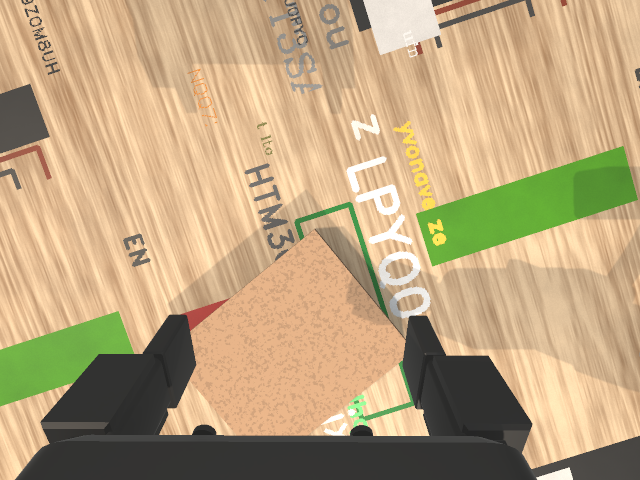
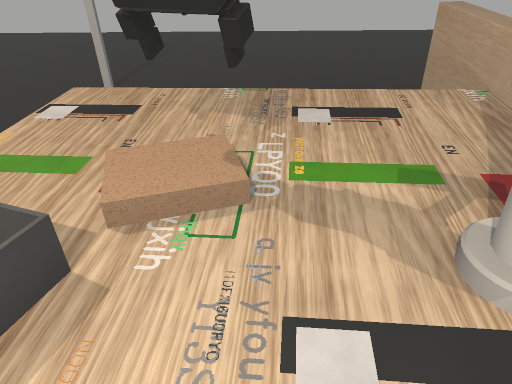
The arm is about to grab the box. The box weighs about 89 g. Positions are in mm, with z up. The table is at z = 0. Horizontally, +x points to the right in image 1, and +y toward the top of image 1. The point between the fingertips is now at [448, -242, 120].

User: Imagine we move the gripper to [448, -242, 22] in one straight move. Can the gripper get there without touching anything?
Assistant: No.

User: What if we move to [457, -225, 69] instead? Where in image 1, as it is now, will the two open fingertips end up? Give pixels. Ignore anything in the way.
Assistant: [245, 273] and [397, 274]
